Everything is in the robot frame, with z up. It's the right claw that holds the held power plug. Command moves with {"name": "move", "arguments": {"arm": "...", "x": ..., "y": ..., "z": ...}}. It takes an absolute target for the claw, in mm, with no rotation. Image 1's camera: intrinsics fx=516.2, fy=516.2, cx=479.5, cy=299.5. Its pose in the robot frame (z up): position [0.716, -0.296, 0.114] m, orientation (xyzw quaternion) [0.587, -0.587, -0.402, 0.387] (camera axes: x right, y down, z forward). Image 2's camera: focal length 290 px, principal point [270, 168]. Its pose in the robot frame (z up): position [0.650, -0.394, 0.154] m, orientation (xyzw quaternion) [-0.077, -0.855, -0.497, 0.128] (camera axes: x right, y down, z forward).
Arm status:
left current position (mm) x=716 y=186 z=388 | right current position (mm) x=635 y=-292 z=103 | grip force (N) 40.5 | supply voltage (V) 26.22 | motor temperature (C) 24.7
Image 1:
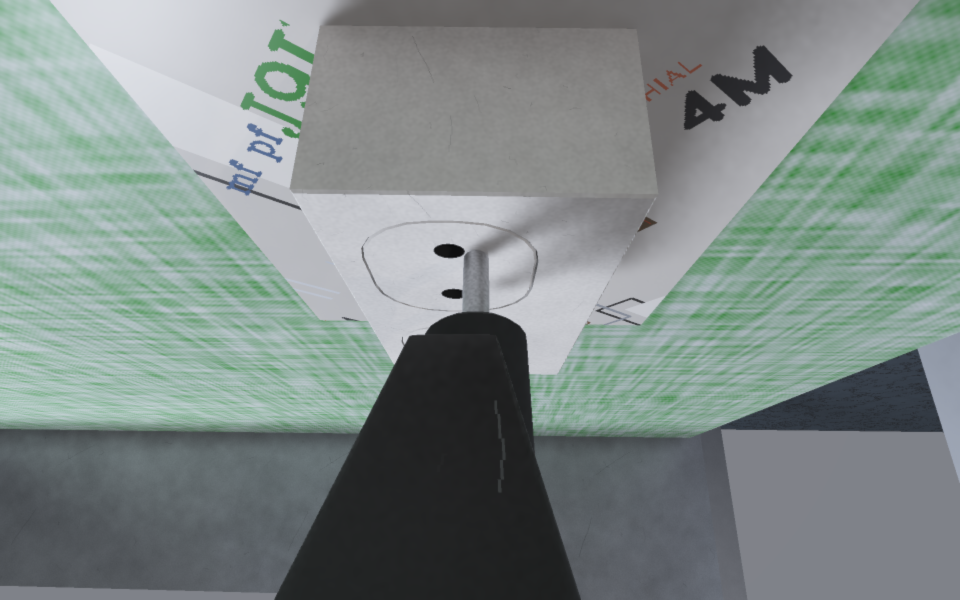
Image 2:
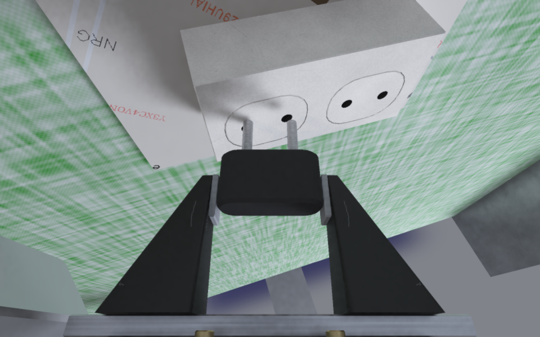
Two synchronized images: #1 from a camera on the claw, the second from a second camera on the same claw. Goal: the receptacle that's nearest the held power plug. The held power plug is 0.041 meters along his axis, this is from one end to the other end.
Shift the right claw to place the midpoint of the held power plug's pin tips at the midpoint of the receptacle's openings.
{"name": "move", "arguments": {"arm": "right", "x": 635, "y": -287, "z": 100}}
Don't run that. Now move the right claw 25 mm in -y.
{"name": "move", "arguments": {"arm": "right", "x": 635, "y": -317, "z": 103}}
